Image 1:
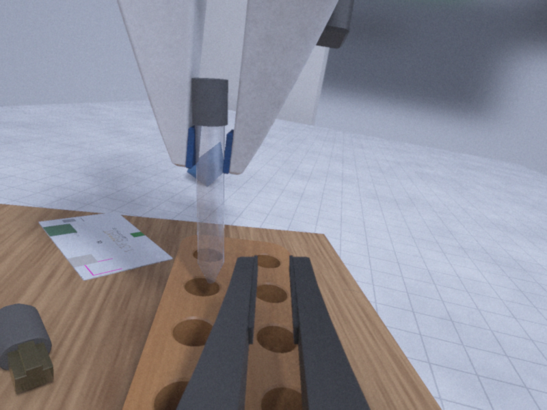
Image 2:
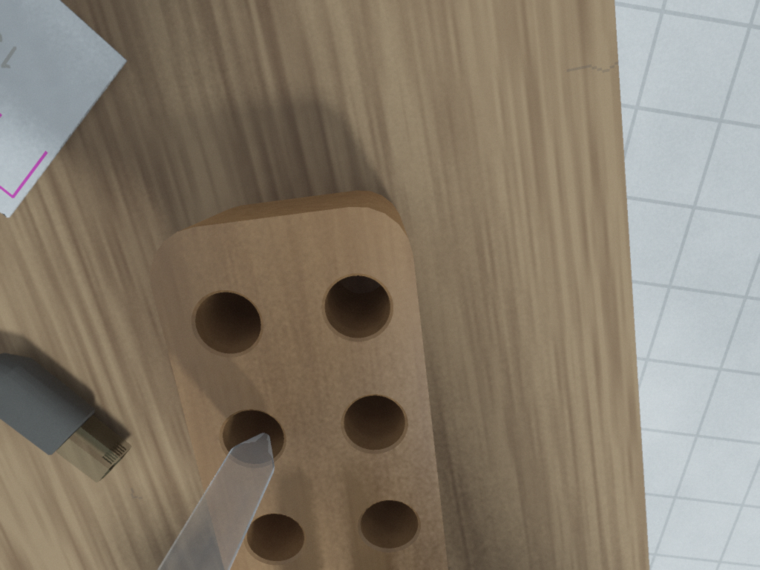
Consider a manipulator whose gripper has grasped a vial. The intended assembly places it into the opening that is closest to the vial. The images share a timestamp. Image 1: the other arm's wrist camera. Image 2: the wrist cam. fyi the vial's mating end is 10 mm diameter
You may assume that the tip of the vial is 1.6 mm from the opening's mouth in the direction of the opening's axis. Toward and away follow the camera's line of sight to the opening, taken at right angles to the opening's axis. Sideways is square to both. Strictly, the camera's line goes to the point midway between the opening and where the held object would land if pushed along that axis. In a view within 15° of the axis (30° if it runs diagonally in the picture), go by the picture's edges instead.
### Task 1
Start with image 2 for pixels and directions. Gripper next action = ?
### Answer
Tilt the vial's back end 5° right and 4° toward the camera, pivoting on its leading end. Move the vial 2 mm left and 2 mm away from the camera. Then slide it straight in.
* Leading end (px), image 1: (211, 281)
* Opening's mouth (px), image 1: (202, 285)
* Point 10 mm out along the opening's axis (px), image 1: (205, 263)
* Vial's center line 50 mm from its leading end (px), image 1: (210, 159)
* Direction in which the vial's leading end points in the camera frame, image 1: [-0.05, 0.93, 0.35]
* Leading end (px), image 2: (264, 437)
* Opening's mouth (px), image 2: (252, 439)
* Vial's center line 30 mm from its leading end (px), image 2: (207, 545)
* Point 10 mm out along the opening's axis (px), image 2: (241, 466)
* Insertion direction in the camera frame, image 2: [-0.01, -0.27, 0.96]
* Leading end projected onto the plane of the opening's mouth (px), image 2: (265, 433)
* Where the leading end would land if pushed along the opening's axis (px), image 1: (210, 285)
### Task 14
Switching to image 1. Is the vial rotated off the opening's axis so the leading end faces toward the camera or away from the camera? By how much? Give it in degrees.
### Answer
Away, 1°
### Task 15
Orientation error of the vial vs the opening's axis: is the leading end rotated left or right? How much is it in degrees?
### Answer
Right, 6°
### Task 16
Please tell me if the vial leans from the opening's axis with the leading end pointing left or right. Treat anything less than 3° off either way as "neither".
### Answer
Right
